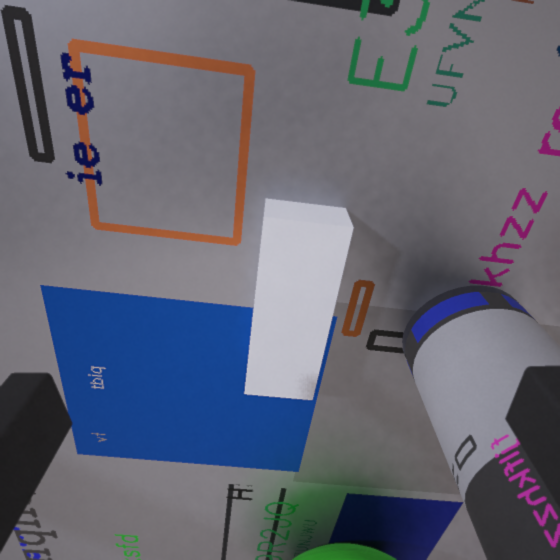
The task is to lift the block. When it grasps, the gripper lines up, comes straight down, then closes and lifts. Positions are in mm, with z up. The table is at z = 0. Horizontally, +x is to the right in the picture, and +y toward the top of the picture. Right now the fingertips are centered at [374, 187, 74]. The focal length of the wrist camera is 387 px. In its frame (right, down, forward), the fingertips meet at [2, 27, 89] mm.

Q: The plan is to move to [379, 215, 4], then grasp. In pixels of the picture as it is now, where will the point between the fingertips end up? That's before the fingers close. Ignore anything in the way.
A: [301, 186]

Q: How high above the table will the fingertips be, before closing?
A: 4 mm

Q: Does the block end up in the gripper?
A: No

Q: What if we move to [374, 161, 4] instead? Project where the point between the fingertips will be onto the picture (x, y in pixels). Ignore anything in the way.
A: [284, 312]

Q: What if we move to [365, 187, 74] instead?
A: [245, 396]

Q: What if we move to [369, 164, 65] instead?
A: [268, 432]

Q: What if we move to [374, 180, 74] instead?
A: [286, 417]

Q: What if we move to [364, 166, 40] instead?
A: [256, 364]

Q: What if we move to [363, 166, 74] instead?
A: [242, 454]

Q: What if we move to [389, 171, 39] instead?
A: [332, 350]
